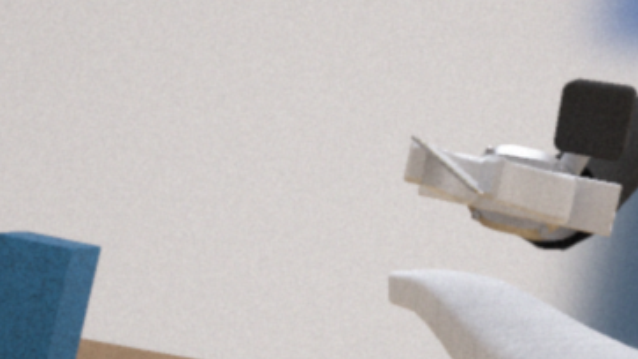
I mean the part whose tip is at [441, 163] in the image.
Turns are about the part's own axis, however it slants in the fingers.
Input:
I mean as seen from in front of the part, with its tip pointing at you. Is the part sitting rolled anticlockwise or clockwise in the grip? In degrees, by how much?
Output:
clockwise, 28.7°
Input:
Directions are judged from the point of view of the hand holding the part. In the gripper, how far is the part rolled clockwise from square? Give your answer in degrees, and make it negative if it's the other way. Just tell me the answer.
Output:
-28.7
